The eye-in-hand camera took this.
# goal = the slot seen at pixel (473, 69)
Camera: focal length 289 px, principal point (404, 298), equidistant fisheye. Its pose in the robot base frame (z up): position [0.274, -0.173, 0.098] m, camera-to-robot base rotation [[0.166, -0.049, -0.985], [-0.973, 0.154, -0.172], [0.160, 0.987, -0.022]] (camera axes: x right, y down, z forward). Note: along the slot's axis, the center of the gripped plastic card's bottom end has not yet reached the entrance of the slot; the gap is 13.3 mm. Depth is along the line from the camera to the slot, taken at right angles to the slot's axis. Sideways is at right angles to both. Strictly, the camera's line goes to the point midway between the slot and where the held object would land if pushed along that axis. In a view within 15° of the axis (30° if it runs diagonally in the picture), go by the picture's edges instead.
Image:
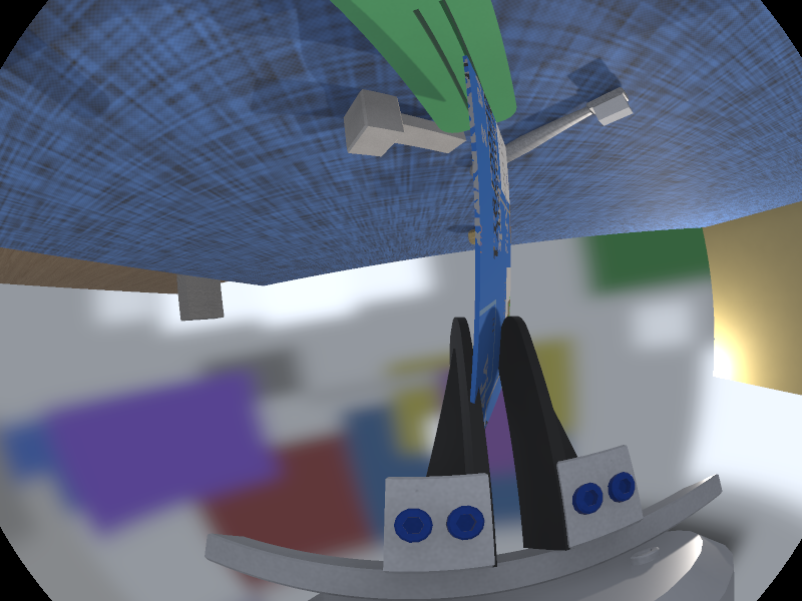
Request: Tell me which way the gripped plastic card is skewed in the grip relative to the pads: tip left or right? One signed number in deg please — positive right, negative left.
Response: 0
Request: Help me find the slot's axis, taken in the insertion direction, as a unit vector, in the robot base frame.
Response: [0.00, 0.00, -1.00]
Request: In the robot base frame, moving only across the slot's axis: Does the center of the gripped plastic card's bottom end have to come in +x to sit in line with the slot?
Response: Yes
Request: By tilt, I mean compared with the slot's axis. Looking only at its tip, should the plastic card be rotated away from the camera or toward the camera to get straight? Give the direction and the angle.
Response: Away from the camera, 3°
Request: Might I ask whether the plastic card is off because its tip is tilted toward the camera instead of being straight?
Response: Yes
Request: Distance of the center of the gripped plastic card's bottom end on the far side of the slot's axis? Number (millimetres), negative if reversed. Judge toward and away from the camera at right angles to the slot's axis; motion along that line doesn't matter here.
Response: 5.7
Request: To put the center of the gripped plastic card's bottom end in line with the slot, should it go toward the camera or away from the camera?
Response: Toward
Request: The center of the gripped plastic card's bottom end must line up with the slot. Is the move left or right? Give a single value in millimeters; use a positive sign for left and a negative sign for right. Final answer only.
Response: 0.2
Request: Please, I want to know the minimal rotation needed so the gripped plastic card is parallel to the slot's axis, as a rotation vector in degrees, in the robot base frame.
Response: [7, 9, 0]
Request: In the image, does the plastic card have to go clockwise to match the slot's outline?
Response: Yes.
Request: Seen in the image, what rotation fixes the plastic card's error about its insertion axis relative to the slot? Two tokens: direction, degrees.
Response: clockwise 2
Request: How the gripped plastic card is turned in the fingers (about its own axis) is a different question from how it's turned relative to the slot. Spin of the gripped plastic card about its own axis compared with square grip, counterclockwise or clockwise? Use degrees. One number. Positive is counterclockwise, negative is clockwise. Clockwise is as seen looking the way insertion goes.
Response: 26
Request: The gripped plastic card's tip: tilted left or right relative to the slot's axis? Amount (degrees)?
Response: 11° right
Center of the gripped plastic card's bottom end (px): (490, 112)
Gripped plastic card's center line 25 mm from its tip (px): (497, 194)
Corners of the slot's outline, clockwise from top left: (440, 4), (446, 2), (491, 113), (487, 114)
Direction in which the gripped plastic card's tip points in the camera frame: [-0.01, -0.99, -0.11]
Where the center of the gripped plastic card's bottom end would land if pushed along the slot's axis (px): (478, 80)
